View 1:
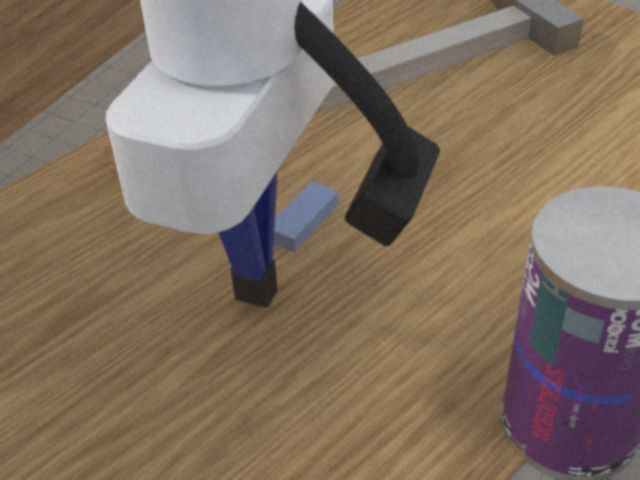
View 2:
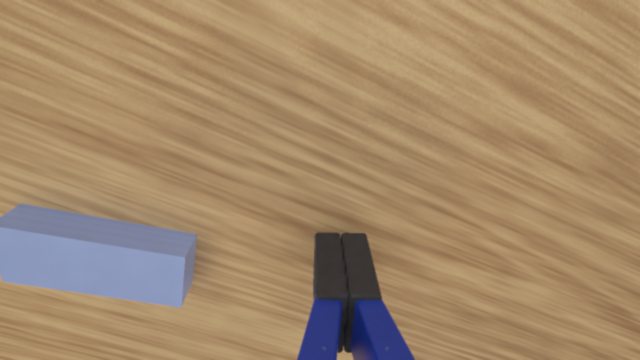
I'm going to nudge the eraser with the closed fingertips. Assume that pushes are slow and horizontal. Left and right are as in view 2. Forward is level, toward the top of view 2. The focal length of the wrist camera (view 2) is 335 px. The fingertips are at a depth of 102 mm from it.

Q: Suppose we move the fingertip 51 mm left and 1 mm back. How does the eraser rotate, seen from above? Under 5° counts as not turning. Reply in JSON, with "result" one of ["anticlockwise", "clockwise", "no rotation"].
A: {"result": "no rotation"}
